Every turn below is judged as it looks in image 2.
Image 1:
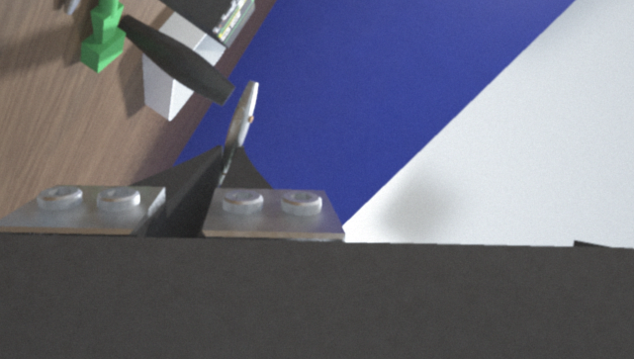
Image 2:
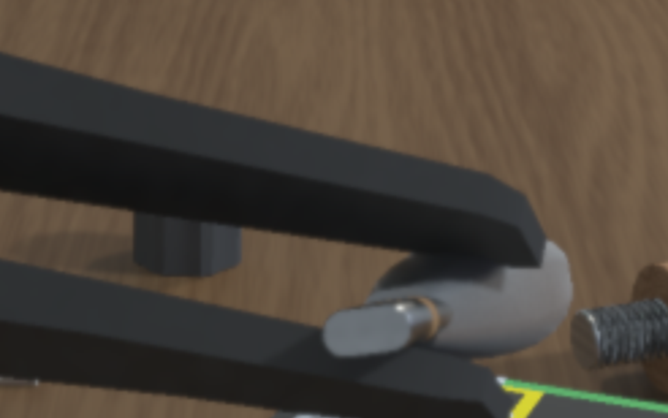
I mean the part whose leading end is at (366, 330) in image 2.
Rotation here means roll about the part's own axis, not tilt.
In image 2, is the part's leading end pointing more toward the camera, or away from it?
Toward
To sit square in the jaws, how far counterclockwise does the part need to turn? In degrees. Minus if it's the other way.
-17
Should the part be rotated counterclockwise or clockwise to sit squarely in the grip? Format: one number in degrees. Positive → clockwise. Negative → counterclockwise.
17
